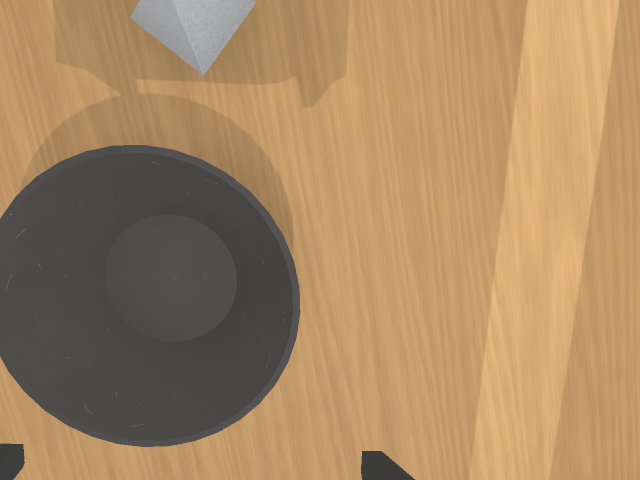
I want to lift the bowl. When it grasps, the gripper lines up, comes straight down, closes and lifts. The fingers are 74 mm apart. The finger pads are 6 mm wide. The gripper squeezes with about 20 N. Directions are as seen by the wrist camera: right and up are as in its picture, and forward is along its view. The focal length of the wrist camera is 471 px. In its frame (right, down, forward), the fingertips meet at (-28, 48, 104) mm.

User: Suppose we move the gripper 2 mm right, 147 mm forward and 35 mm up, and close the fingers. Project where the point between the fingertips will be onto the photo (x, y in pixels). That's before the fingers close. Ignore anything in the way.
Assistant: (272, 264)

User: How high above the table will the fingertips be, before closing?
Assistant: 20 mm

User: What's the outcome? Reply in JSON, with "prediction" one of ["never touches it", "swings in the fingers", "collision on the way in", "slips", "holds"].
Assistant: {"prediction": "swings in the fingers"}
